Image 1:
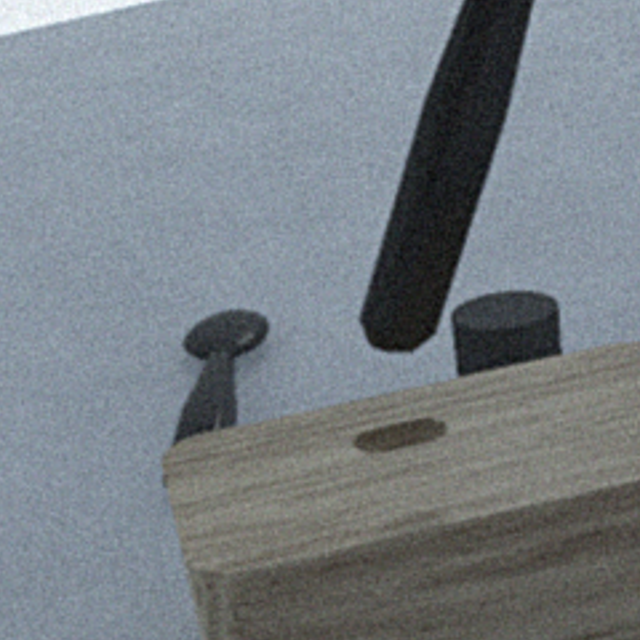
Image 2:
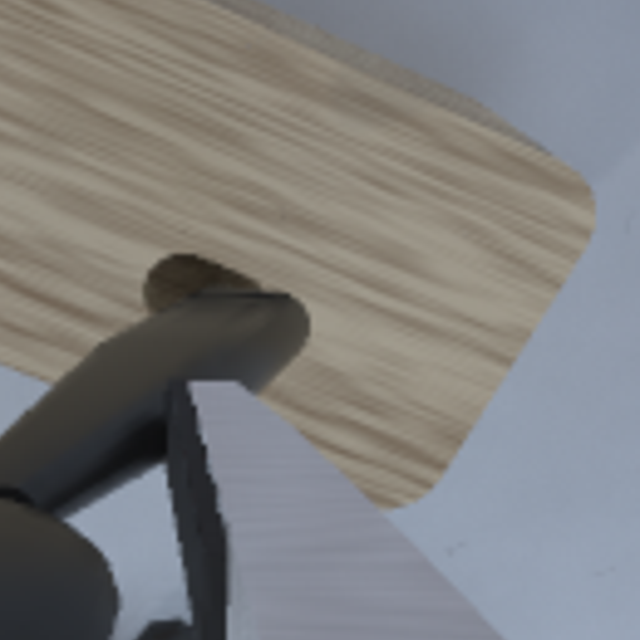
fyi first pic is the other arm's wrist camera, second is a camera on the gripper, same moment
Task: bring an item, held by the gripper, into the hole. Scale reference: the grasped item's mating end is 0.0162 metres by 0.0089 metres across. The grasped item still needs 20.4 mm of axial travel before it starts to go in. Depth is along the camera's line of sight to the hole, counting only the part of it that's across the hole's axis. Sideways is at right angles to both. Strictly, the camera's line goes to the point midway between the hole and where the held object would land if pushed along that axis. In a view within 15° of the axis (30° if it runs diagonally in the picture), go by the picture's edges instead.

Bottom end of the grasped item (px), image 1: [391, 346]
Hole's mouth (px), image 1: [400, 435]
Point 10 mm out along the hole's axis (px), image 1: [393, 387]
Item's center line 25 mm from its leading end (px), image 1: [433, 212]
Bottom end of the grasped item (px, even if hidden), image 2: [251, 318]
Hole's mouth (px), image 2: [205, 300]
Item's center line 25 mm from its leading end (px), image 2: [204, 352]
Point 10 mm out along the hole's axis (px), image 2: [214, 326]
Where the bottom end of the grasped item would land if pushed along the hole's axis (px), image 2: [229, 264]
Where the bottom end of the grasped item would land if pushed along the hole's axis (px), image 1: [404, 448]

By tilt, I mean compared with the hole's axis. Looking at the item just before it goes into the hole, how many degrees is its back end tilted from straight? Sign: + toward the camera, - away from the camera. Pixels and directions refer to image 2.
+19°

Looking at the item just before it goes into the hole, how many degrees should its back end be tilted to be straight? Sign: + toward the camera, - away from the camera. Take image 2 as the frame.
-19°

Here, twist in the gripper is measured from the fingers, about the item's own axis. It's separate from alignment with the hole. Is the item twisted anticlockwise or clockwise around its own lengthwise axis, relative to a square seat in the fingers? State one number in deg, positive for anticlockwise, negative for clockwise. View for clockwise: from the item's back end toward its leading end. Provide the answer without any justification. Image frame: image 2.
-2

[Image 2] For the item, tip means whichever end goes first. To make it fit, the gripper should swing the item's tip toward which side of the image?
Left

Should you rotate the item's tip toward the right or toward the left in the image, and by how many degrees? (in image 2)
Toward the left, 15°

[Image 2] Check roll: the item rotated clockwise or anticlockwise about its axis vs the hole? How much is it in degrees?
Anticlockwise, 25 degrees

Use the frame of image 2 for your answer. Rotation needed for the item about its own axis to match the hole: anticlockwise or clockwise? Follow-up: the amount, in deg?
Clockwise, 25 degrees

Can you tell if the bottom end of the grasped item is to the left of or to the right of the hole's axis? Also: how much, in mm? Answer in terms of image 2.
Right, 4.9 mm

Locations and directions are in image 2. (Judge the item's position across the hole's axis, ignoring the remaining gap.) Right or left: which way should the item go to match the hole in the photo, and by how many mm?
Left, 4.9 mm

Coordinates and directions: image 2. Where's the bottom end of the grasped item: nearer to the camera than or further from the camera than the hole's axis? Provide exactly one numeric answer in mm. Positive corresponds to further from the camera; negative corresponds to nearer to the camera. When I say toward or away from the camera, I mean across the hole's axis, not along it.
-3.9

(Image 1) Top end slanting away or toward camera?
away

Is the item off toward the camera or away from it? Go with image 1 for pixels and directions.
toward

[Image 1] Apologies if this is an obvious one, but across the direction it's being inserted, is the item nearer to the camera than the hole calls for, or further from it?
nearer
